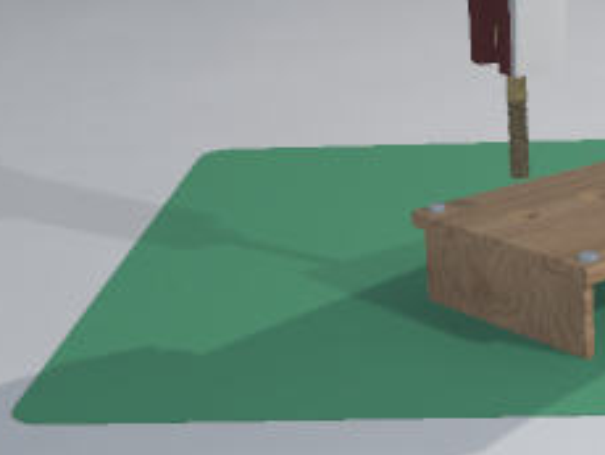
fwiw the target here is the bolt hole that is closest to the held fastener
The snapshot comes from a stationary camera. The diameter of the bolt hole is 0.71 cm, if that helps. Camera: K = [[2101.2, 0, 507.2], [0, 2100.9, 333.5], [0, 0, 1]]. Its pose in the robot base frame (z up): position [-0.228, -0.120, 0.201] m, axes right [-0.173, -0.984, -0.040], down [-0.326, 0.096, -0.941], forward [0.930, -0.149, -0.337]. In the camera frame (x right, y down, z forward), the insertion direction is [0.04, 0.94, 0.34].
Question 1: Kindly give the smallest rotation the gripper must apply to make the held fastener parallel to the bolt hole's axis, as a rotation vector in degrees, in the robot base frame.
[0, 0, 0]
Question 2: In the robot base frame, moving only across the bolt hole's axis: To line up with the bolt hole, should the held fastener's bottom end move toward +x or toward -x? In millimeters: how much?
Hard to tell from this view: somewhere between 6 mm -x and 4 mm +x. I'd look again from closer, or from another side.
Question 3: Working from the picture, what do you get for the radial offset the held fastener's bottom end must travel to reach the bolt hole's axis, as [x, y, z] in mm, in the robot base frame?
[-0.4, -0.2, 0.0]
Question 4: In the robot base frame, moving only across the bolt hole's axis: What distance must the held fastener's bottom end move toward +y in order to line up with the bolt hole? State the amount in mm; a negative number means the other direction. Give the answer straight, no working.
0
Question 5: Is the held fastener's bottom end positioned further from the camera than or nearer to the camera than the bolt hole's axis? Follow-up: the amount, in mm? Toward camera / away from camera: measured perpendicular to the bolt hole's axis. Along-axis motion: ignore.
Hard to tell from this view: probably between 9 mm nearer and 2 mm further. I'd look again from closer, or from another side.
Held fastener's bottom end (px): (519, 176)
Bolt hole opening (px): (522, 214)
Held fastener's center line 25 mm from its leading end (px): (516, 92)
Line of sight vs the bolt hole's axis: 74°
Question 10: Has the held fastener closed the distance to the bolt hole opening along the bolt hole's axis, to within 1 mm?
No
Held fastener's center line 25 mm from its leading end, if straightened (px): (516, 92)
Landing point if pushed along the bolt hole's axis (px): (521, 214)
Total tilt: 0°
